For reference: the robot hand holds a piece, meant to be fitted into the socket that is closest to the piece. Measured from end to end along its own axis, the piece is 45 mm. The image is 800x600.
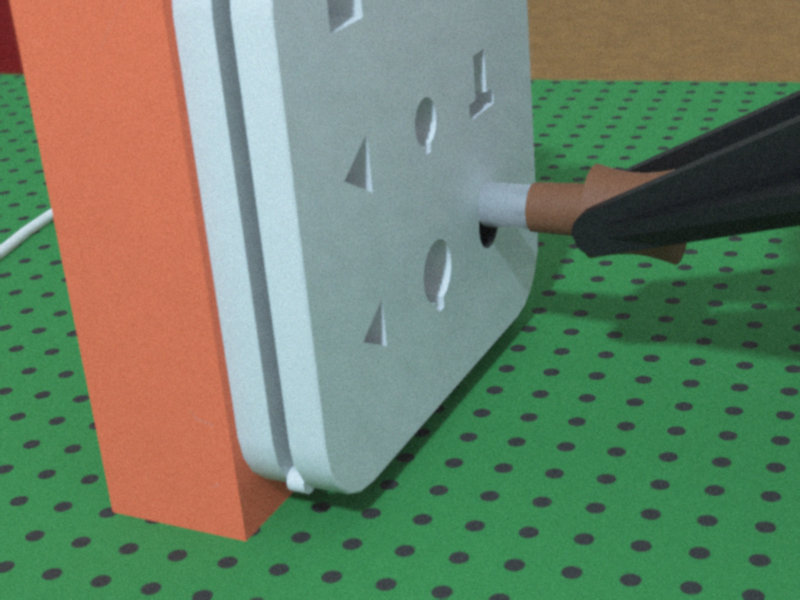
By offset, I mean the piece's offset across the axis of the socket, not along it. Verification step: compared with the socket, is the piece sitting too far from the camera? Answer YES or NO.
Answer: NO
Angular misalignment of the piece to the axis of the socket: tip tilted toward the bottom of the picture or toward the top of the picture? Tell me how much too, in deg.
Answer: 1° down
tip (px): x=485, y=204
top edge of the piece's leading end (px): x=487, y=183
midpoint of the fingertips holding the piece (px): x=595, y=216
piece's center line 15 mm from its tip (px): x=548, y=208
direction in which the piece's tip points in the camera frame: [-0.91, -0.09, 0.42]
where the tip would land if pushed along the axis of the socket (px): x=484, y=204
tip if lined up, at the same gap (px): x=490, y=222
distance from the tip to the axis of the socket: 6 mm
